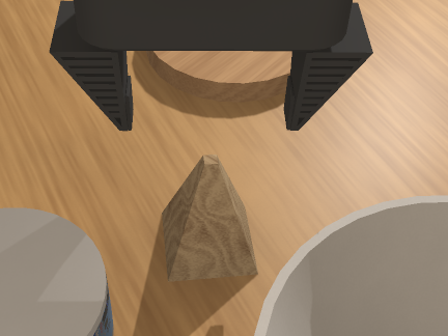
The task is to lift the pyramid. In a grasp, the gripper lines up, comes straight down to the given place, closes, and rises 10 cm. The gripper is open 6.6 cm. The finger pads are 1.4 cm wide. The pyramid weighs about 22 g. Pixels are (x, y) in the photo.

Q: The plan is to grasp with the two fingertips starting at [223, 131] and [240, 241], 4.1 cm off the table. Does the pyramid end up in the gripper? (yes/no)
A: yes
